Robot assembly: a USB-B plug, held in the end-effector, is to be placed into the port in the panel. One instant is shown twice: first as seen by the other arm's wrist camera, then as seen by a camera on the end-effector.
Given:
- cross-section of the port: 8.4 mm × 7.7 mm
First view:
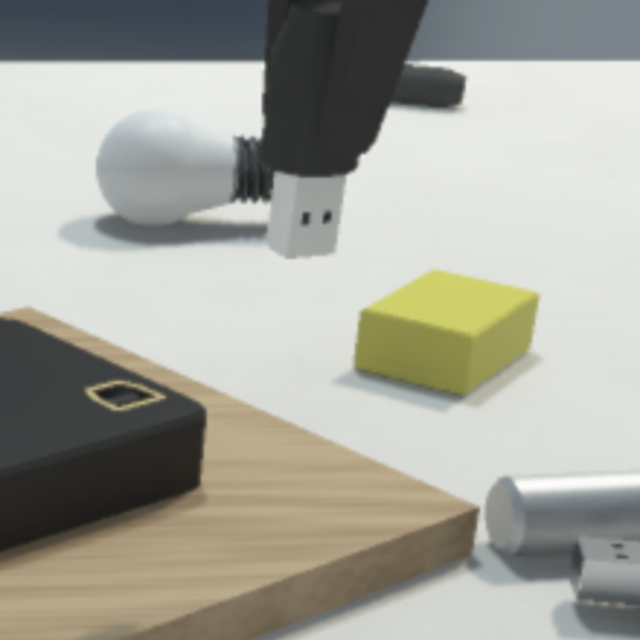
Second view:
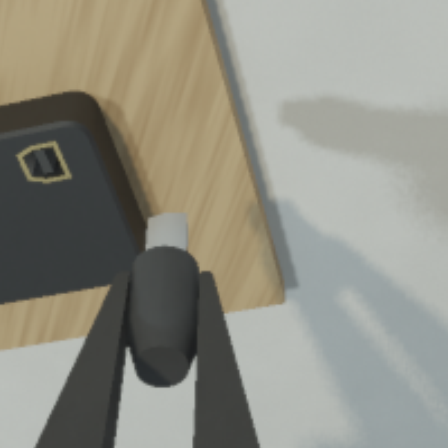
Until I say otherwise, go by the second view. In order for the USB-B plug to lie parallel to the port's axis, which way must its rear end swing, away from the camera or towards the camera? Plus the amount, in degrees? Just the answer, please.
Away, 1 degree
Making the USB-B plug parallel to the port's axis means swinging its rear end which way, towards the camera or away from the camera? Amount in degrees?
Away, 1 degree
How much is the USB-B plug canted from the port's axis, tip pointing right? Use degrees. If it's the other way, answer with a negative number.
-1
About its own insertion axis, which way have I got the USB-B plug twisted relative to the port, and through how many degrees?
Clockwise, through 14 degrees.
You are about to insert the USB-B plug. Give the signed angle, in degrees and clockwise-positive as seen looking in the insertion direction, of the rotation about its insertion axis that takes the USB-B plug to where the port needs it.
-14°
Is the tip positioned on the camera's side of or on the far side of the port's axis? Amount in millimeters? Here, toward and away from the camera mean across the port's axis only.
Camera's side, 15.5 mm
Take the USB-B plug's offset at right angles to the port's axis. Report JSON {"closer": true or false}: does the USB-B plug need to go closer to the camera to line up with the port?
{"closer": false}
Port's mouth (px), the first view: (121, 394)
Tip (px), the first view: (296, 249)
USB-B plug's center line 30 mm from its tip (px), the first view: (326, 34)
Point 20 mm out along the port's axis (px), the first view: (130, 274)
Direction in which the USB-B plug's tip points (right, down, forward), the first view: [-0.05, 0.90, 0.43]
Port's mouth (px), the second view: (43, 163)
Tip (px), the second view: (168, 228)
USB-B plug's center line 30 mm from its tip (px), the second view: (162, 349)
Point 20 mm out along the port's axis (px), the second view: (27, 222)
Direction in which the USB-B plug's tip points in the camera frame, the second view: [-0.02, -0.61, 0.80]
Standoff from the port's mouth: 32.2 mm
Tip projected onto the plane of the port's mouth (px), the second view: (175, 130)
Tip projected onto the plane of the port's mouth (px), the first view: (272, 458)
